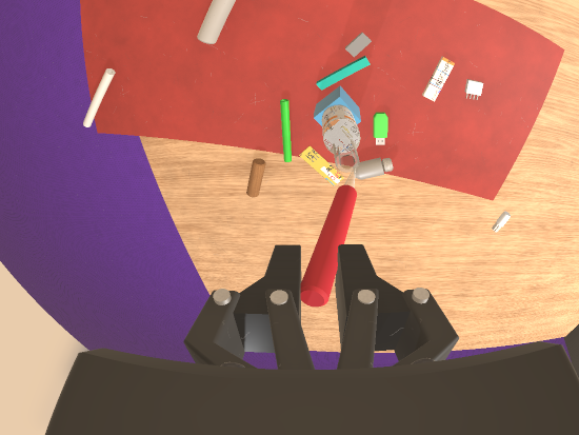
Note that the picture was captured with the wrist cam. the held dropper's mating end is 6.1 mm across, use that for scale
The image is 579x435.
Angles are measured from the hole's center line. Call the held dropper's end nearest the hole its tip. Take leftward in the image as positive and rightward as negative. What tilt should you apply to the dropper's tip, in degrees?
13.4°
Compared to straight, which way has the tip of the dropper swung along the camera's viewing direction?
Away from the camera
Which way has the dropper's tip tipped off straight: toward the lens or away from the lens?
Away from the lens, by 4.9°.
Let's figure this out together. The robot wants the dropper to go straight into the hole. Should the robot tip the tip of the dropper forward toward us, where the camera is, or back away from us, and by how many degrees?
Forward toward us, 4.9 degrees.
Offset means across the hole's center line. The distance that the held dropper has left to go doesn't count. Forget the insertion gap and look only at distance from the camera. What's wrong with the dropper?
Too close to the camera.
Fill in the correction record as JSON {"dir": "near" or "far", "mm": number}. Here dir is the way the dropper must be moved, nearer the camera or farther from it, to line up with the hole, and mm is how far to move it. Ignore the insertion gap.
{"dir": "far", "mm": 29.7}
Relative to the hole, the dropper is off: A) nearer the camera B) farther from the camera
A
